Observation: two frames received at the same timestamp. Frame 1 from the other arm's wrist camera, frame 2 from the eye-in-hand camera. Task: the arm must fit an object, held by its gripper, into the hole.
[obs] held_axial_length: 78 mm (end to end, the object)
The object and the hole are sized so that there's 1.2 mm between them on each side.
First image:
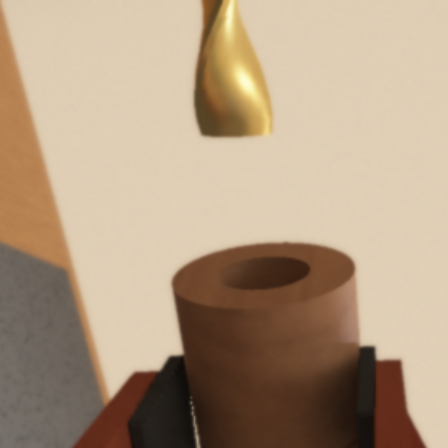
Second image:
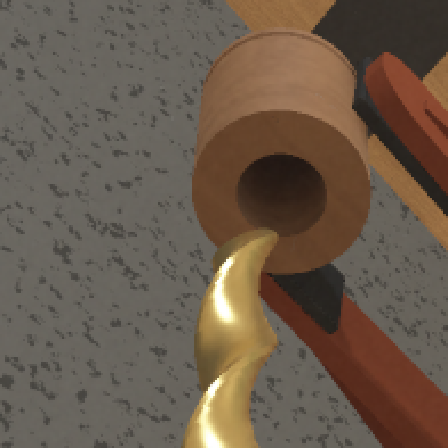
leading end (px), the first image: (236, 133)
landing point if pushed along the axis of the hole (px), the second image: (248, 183)
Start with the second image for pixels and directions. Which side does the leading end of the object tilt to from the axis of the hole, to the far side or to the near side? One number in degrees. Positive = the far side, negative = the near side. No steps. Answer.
0
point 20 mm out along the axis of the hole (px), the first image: (243, 96)
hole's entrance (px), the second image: (281, 196)
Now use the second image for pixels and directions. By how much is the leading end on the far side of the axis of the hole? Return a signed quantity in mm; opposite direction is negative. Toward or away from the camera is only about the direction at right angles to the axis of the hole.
-1.4
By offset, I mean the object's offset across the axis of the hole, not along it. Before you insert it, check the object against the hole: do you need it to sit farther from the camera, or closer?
Farther
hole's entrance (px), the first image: (263, 272)
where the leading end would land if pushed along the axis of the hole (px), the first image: (252, 261)
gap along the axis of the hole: 15.3 mm
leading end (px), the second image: (244, 250)
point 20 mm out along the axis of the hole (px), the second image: (279, 286)
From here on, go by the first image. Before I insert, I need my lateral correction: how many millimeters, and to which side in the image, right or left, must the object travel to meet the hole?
1.2 mm, right
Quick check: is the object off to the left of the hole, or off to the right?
It's off to the left.
